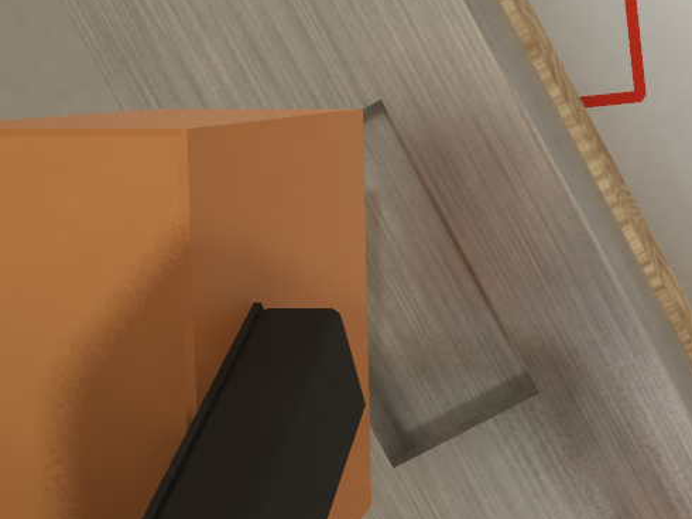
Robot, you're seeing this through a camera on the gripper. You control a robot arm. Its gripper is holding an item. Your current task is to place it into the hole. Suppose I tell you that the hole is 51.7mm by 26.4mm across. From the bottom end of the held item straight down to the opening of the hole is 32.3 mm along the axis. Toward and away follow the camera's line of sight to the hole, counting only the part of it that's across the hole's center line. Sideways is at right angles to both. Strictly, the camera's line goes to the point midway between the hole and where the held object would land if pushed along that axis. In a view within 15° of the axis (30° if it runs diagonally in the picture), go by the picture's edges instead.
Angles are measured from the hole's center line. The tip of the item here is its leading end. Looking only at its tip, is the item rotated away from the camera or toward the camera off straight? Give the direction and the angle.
Away from the camera, 1.7°
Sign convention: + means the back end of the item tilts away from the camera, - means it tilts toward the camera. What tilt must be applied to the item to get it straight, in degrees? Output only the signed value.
+1.7
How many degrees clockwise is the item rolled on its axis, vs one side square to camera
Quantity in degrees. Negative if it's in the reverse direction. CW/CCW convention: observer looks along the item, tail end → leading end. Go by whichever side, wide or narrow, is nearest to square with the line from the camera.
30.4
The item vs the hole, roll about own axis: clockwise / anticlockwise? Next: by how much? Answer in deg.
clockwise, 27.9°
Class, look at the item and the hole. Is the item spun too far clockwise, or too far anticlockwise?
clockwise
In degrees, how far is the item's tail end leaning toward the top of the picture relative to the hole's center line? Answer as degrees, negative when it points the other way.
-1.5
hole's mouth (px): (387, 286)
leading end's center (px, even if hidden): (272, 308)
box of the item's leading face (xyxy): [174, 112, 368, 498]
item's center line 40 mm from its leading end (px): (58, 434)
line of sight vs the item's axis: 26.6°
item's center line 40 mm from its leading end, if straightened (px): (38, 431)
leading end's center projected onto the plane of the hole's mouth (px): (368, 258)
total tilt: 2.2°
